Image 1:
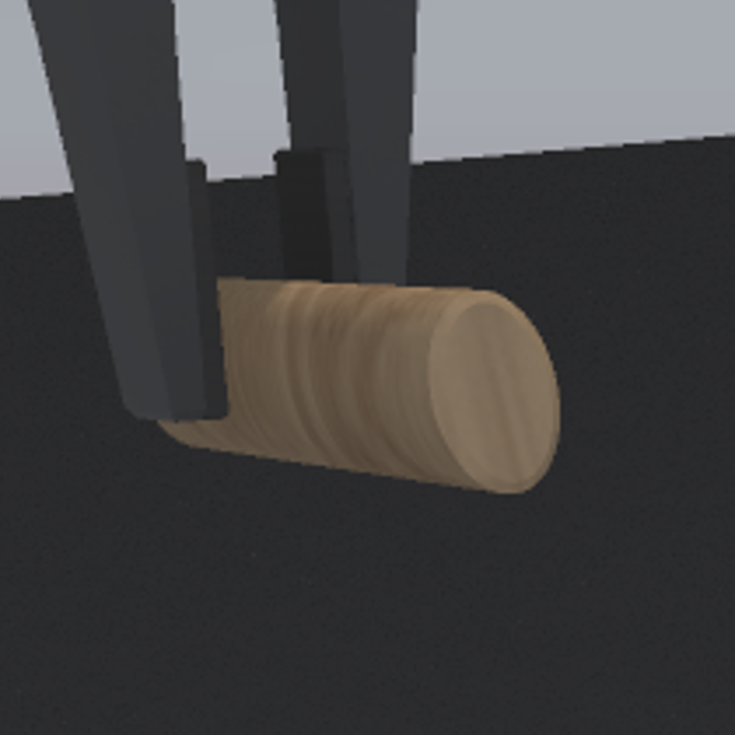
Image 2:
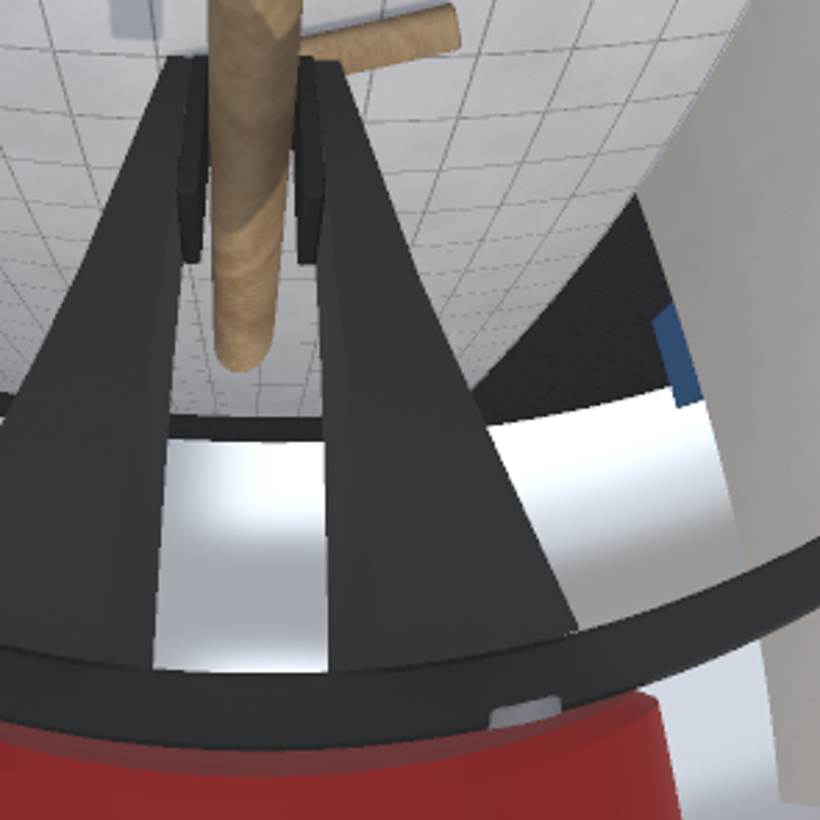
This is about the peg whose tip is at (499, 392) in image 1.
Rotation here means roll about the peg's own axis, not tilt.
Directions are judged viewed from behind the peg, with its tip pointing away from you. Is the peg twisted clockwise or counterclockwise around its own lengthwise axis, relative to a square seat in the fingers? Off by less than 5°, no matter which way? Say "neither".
clockwise
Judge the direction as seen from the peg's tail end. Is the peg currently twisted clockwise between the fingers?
yes
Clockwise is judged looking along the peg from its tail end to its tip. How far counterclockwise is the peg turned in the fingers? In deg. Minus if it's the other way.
-10.0
